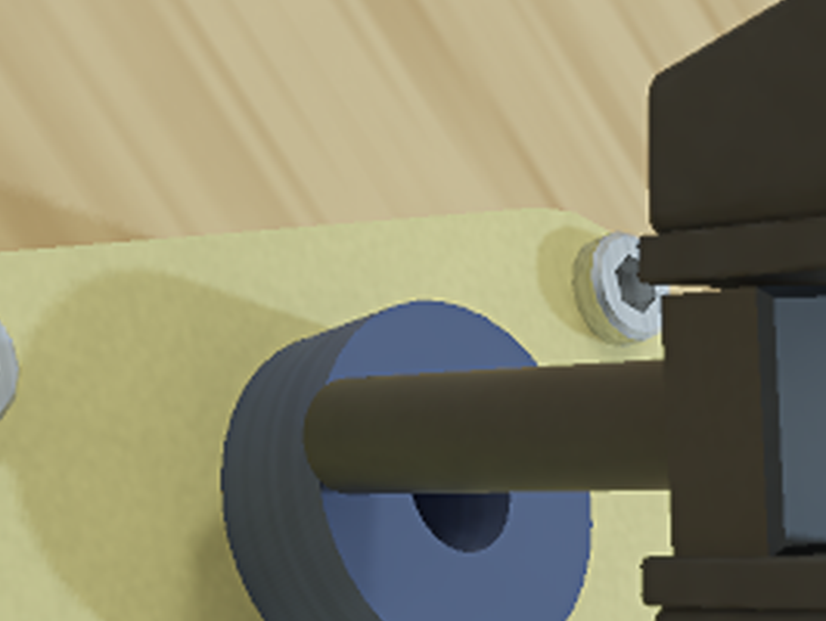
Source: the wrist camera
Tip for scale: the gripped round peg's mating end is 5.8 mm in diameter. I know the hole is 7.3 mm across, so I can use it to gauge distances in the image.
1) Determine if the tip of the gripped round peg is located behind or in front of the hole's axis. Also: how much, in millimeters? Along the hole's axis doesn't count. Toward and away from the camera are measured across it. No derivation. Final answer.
8 mm in front
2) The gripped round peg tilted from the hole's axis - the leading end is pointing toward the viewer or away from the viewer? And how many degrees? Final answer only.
6.8° away
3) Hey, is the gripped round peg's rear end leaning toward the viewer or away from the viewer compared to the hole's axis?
Toward
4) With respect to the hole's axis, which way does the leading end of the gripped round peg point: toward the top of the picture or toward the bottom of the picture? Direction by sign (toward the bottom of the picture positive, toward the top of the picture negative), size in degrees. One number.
-10.2
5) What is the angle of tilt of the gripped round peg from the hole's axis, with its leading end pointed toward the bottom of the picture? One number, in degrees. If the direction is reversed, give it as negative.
-10.2
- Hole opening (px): (460, 483)
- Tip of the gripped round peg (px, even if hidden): (344, 436)
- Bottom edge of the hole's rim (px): (481, 550)
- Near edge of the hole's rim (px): (413, 499)
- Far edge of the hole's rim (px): (505, 468)
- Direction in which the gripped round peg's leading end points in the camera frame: [-0.64, 0.02, 0.77]
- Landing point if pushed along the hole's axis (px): (335, 439)
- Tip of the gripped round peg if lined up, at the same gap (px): (469, 481)
